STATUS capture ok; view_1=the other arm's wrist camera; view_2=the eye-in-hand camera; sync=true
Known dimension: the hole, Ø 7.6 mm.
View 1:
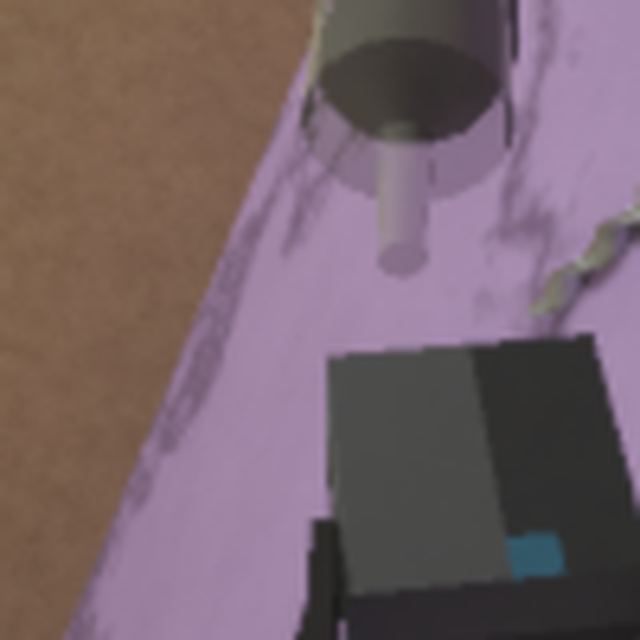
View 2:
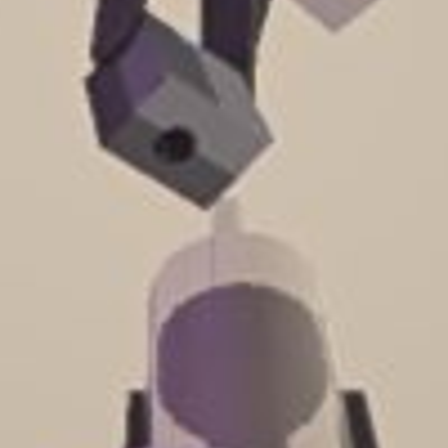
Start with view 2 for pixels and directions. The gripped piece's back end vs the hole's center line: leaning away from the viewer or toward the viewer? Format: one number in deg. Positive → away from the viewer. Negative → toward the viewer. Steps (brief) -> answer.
Leading end at (228, 209)
30 mm back along its center line: (239, 348)
If it were straight, that would be at (283, 349)
The difference has a component of 13.6 px toward the viewer
At about 5.59 px/mm, that's 13.6 / 5.59 = 2.4 mm
Its back end leans asin(2.4 / 30) = 5° that way, so its leading end points away from the viewer
So: -5
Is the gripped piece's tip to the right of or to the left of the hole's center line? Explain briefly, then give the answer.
Leading end at (228, 209), hole at (175, 145)
Gap along the axis ≈ 16.2 mm
Pushed straight in, it lands at (205, 150)
Its miss has a component of 26.0 px to the right
Scale that way ≈ 6.04 px/mm
Offset = 26.0 / 6.04 = 4.3 mm
So: Right
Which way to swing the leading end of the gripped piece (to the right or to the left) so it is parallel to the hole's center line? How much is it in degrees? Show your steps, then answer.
Leading end at (228, 209)
30 mm back along its center line: (239, 348)
If it were straight, that would be at (283, 349)
The difference has a component of 40.9 px to the left
At about 7.76 px/mm, that's 40.9 / 7.76 = 5.3 mm
Its back end leans asin(5.3 / 30) = 10° that way, so its leading end points to the right
So: 10° left
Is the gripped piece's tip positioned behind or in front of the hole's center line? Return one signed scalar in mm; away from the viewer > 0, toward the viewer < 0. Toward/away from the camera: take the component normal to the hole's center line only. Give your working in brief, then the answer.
View 2: leading end at (228, 209), hole at (175, 145)
View 1: leading end at (400, 259), hole at (474, 406)
Let g be the gap along the axis, d the offset away from view 2's camera, and s the offset to the right in view 2
s ≈ 4.3 mm
In view 2 it looks 11.9 mm out along the axis: 0.58 g + 0.81 d - 0.02 s = 11.9
In view 1 it looks 15.1 mm out along the axis: 0.84 g - 0.2 d + 0.51 s = 15.1
Solving: g = 16.1 mm, d = 3.2 mm
So: 3.2
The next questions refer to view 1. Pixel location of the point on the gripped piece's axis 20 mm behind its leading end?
(407, 130)
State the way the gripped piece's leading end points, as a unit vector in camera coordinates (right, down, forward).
[-0.04, 0.54, -0.84]
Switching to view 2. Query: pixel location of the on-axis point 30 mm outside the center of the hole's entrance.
(217, 263)
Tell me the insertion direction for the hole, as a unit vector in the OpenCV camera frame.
[-0.20, -0.44, 0.88]
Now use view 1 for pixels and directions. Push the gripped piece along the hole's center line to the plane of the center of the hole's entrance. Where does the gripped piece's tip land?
(422, 398)
